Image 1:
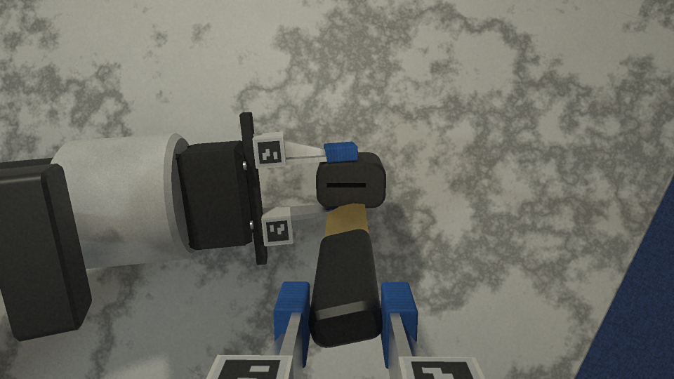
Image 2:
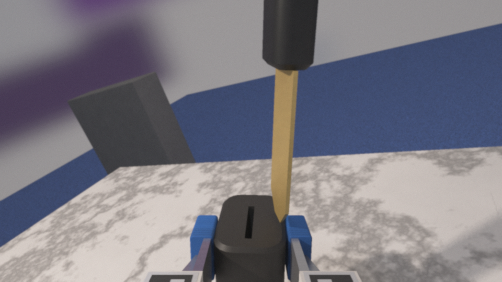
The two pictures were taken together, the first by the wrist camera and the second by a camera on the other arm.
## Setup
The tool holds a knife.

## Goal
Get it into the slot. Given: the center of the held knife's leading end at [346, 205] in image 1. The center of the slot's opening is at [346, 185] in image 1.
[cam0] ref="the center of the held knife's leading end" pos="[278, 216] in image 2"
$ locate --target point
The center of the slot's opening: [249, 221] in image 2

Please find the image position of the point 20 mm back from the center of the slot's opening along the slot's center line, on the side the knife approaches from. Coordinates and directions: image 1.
[346, 194]
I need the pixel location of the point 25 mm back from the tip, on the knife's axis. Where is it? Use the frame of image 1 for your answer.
[346, 219]
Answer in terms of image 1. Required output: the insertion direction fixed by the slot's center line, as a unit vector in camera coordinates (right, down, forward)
[0.02, -0.24, 0.97]
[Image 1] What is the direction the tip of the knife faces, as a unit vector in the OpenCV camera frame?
[0.02, -0.26, 0.96]
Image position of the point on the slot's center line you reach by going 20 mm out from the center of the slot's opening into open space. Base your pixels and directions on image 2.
[249, 175]
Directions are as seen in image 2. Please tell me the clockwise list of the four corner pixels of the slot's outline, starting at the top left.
[248, 206], [254, 206], [251, 238], [244, 238]
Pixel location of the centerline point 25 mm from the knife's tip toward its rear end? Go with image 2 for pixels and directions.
[281, 158]
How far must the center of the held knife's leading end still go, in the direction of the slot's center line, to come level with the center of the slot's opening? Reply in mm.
2.2 mm
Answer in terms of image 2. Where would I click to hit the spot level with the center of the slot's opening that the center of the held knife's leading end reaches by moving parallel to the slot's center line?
[278, 221]
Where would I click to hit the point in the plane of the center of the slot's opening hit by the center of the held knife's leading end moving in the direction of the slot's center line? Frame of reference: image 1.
[346, 204]
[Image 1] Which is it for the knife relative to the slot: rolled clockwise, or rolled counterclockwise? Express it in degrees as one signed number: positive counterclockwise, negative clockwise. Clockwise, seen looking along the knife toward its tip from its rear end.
14
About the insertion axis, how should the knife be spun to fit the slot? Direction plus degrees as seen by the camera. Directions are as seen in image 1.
CW 14°
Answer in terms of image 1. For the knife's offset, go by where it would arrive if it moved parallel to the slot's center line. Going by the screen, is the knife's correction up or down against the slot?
The correction is up on the screen.
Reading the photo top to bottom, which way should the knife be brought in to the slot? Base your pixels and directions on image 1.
Toward the top
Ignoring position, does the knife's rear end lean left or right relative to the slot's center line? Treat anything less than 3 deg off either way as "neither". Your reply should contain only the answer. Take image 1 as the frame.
neither
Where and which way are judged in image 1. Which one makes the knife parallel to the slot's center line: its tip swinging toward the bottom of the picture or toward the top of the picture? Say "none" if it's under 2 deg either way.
none
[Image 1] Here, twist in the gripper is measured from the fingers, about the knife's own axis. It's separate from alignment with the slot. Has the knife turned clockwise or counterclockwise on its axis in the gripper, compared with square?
Counterclockwise
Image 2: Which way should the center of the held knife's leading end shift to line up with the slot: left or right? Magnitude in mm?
11.2 mm left
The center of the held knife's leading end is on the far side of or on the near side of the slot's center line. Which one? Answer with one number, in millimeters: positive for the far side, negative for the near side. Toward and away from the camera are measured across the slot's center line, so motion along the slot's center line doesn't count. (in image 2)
-0.1
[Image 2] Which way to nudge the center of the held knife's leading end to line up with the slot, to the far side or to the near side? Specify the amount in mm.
0.1 mm to the far side
